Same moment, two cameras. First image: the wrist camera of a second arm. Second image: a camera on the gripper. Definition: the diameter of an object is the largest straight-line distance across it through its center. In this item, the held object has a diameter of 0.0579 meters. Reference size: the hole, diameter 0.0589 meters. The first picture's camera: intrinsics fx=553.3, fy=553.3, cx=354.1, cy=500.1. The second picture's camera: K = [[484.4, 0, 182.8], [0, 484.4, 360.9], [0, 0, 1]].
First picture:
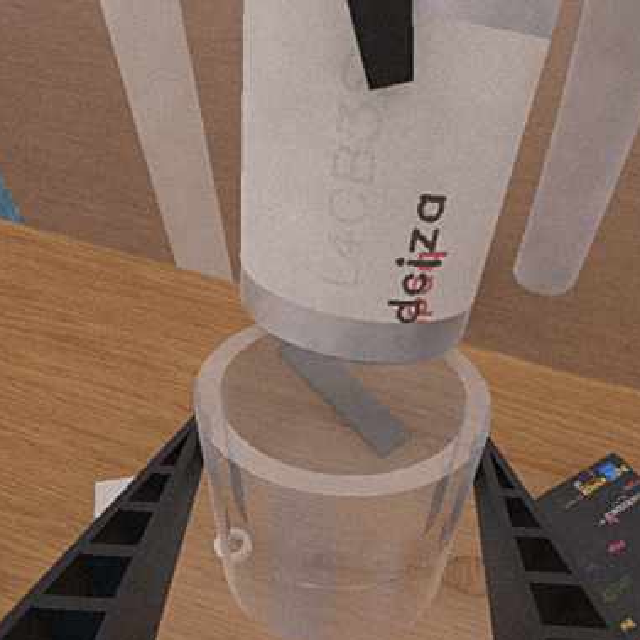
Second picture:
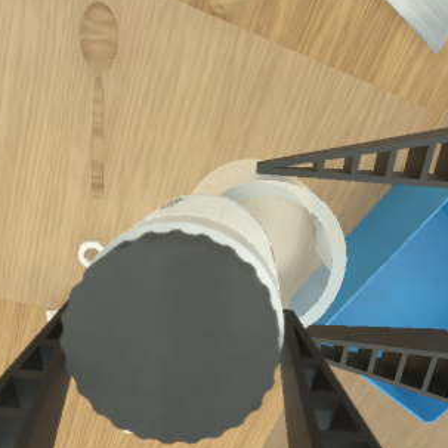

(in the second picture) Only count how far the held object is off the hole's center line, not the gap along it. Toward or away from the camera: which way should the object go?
Away from the camera

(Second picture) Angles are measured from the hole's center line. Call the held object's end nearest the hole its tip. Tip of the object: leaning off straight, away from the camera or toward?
Away

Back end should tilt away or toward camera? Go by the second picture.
away

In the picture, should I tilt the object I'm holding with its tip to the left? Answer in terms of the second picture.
Yes

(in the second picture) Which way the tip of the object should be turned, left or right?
It should be turned to the left.

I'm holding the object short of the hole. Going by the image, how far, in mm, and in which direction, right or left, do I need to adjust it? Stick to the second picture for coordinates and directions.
23.5 mm, right

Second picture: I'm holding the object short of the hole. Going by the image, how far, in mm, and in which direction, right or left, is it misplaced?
23.5 mm, left

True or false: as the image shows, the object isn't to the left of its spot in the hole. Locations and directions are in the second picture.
False
